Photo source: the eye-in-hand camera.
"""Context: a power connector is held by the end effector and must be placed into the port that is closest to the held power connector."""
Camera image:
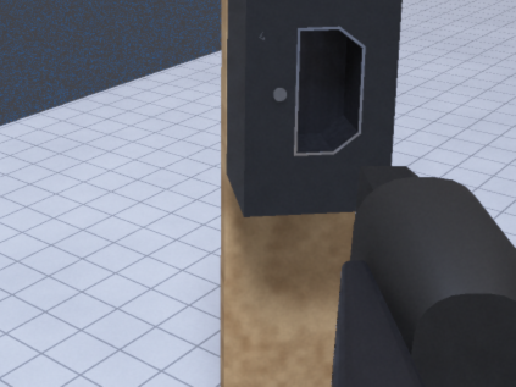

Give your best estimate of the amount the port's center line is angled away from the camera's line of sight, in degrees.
23

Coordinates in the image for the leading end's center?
(389, 237)

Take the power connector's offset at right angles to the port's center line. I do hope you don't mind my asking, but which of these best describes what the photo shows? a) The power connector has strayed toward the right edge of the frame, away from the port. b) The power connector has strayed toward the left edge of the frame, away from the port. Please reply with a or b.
b

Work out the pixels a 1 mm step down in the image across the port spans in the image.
6.4

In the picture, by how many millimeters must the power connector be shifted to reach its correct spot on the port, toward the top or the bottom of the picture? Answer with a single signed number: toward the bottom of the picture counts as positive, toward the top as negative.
-7 mm

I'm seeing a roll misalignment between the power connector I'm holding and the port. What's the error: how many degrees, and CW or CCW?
2° CW

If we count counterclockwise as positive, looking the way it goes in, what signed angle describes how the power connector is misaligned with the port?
-2°

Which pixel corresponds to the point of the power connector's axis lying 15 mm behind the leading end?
(428, 311)

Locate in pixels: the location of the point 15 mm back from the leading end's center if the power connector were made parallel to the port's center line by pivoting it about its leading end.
(438, 305)

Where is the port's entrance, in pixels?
(329, 92)

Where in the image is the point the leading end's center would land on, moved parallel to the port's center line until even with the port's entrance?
(316, 136)

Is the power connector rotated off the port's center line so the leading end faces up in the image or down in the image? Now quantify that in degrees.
3 degrees up

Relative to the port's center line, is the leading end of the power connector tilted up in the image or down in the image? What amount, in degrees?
3 degrees up

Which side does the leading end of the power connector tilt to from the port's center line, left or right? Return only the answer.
right

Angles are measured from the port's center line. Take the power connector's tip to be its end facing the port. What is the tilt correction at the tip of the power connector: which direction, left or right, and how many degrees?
Left, 3°
